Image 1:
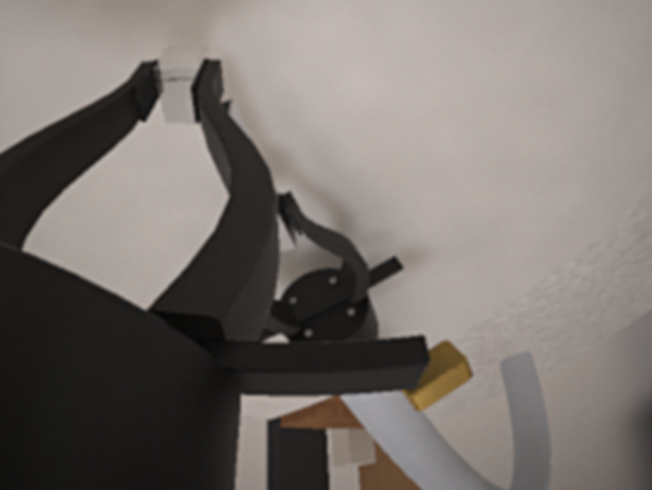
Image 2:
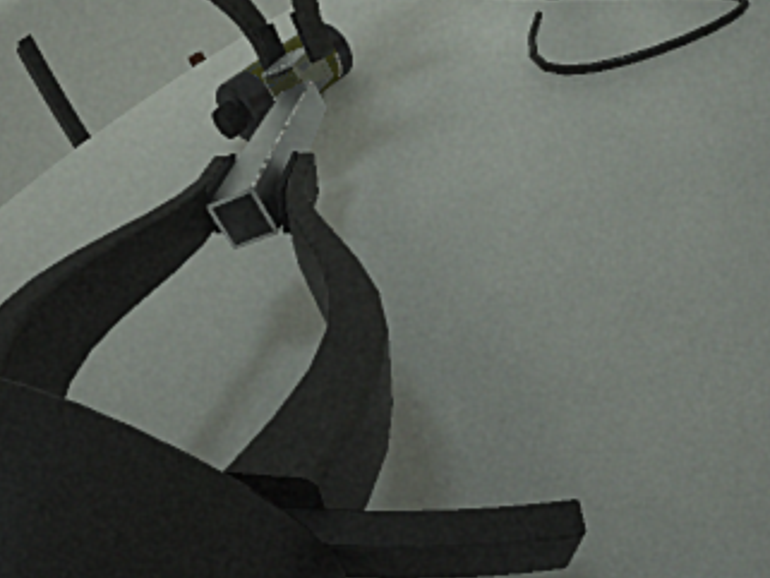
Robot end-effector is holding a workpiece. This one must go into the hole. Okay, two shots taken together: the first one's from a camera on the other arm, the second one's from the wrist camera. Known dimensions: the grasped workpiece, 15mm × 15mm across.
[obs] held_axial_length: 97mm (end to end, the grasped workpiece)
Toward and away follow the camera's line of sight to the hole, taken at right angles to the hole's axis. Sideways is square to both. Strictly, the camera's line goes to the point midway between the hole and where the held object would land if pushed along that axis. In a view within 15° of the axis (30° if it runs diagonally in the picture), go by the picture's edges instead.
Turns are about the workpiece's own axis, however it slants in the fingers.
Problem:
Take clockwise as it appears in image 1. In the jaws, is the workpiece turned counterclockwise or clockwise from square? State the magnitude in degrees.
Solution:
clockwise, 21°

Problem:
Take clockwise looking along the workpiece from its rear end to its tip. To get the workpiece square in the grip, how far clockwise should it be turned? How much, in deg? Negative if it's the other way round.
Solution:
21
